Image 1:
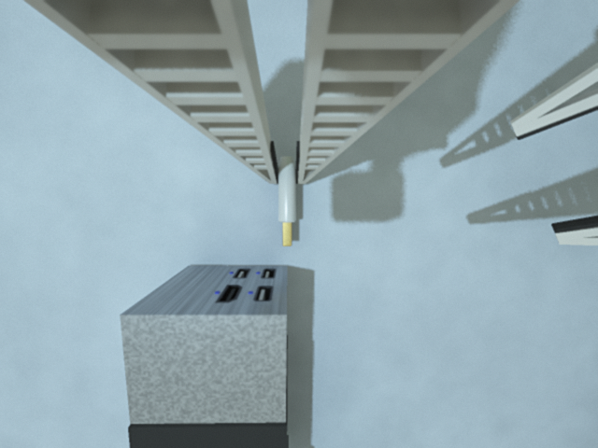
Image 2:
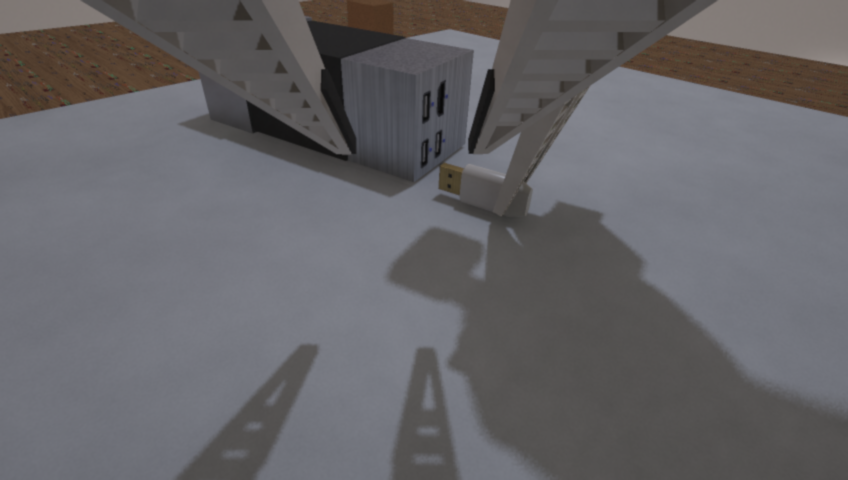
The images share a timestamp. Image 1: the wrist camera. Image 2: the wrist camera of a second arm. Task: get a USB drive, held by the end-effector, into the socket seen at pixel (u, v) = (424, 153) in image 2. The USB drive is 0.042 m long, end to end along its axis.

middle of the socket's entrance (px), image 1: [268, 273]
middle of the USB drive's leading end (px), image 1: [287, 243]
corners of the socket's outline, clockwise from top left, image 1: [265, 269], [274, 269], [273, 277], [262, 277]
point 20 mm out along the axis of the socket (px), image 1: [268, 234]
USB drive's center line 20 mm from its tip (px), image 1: [287, 204]
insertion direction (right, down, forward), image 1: [-0.01, 0.99, 0.13]
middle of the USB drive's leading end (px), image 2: [441, 175]
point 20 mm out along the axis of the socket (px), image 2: [461, 164]
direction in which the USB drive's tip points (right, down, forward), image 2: [-0.86, -0.32, 0.40]
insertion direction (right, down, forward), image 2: [-0.85, -0.33, 0.41]
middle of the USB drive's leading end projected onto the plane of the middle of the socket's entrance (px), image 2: [414, 167]
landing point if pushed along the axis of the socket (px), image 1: [287, 270]
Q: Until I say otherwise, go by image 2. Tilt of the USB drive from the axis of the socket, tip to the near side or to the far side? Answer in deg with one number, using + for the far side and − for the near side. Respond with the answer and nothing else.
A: -0.5
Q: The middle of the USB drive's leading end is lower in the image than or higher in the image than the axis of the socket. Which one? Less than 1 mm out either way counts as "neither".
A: lower
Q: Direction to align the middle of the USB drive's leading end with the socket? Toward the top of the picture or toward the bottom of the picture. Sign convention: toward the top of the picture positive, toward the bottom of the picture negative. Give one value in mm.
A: 8
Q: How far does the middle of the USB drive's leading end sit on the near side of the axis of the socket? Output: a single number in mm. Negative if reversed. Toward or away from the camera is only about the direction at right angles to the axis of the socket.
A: 6
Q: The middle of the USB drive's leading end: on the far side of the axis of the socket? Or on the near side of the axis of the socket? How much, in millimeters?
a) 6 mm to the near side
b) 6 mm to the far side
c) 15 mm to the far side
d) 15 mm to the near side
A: a
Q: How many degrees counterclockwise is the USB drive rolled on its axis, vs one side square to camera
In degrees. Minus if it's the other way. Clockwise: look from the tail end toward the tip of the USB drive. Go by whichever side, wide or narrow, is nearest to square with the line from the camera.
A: 29.8
